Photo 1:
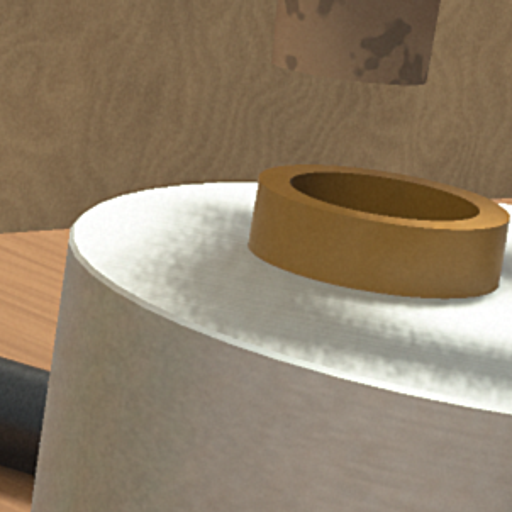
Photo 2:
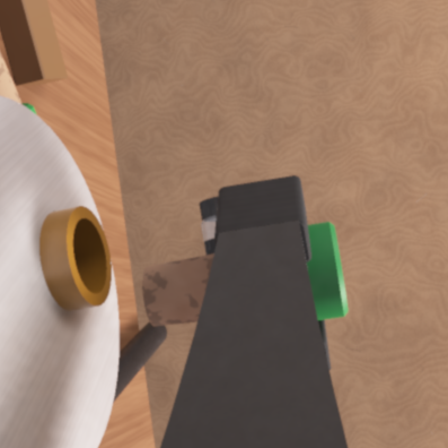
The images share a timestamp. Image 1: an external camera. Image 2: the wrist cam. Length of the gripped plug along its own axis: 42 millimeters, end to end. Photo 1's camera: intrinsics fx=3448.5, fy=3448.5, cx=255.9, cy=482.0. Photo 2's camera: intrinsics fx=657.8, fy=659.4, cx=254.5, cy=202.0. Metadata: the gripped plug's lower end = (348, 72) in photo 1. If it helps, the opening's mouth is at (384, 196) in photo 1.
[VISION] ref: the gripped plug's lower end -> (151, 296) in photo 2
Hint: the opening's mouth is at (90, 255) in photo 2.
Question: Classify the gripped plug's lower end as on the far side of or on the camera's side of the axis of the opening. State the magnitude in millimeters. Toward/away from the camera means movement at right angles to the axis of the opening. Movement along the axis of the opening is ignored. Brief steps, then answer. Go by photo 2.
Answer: Photo 2: tip at (151, 296), opening at (90, 255)
Photo 1: tip at (348, 72), opening at (384, 196)
Let g be the gap along the axis, d the offset away from photo 2's camera, and s the offset downward in photo 2
s ≈ 10.7 mm
In photo 2 it looks 11.1 mm out along the axis: 0.92 g + 0.4 d - 0.02 s = 11.1
In photo 1 it looks -4.7 mm across the axis (right is positive): -0.83 d + 0.56 s = -4.7
Solving: g = 6.7 mm, d = 12.9 mm
Answer: Far side, 12.9 mm
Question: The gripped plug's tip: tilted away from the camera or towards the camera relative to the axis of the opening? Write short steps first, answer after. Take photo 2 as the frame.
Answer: Tip at (151, 296)
30 mm back along its center line: (286, 276)
If it were straight, that would be at (284, 271)
The difference has a component of 1.1 px away from the camera
At about 0.63 px/mm, that's 1.1 / 0.63 = 1.7 mm
Its back end leans asin(1.7 / 30) = 3° that way, so its tip points towards the camera
Answer: Towards
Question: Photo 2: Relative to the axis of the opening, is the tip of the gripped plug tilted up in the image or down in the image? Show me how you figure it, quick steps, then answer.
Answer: Tip at (151, 296)
30 mm back along its center line: (286, 276)
If it were straight, that would be at (284, 271)
The difference has a component of 5.3 px down in the image
At about 4.71 px/mm, that's 5.3 / 4.71 = 1.1 mm
Its back end leans asin(1.1 / 30) = 2° that way, so its tip points up in the image
Answer: Up
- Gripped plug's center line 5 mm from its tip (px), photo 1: (356, 13)
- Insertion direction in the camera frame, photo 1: [-0.15, 0.95, 0.28]
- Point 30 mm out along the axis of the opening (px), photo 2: (233, 227)
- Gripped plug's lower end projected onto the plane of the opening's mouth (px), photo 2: (122, 301)
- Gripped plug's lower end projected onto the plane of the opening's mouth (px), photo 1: (336, 150)
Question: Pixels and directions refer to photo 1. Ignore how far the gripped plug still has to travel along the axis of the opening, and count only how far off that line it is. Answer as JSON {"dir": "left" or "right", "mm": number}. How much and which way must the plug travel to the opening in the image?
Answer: {"dir": "right", "mm": 4.6}
